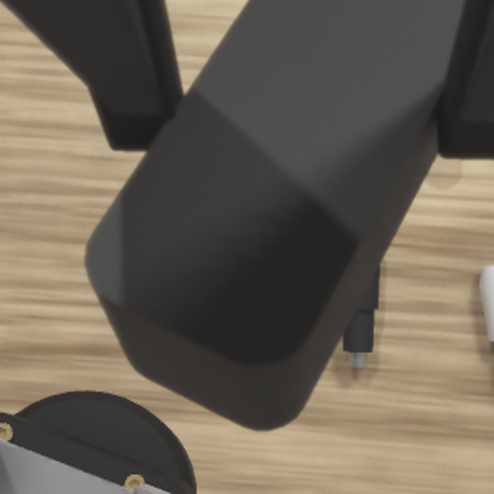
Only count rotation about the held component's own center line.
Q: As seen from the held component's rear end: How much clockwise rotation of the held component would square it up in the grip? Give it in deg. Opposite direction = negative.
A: -25
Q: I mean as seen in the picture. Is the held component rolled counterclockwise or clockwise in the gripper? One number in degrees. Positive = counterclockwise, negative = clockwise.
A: -25
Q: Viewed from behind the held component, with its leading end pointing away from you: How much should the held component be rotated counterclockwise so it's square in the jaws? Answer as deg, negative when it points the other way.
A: 25
